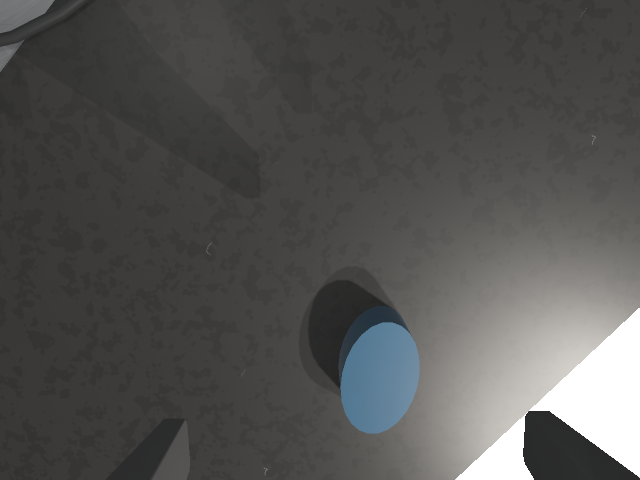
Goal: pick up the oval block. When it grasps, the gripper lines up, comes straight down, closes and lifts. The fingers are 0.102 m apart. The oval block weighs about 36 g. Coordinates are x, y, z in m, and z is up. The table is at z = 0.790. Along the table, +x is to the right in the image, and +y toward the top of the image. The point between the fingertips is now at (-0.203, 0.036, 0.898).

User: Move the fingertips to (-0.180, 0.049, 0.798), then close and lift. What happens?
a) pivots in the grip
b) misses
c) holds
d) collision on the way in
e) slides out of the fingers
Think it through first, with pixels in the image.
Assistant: Open fingertips: (286, 300) and (490, 296)
Their height above the table: 0.008 m
Way in: clear.
The fingers overlap it by 0.016 m from their tips.
They meet a corner or a slope.
That's too steep for friction to hold.
Answer: e

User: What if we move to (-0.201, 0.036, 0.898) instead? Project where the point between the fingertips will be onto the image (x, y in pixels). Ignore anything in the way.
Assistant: (362, 439)

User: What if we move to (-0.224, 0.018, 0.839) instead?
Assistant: (296, 397)

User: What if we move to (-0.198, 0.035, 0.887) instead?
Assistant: (370, 424)

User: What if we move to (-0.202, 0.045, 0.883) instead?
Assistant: (356, 387)

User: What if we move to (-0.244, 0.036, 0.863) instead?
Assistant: (240, 384)

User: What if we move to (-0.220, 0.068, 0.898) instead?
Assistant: (298, 342)
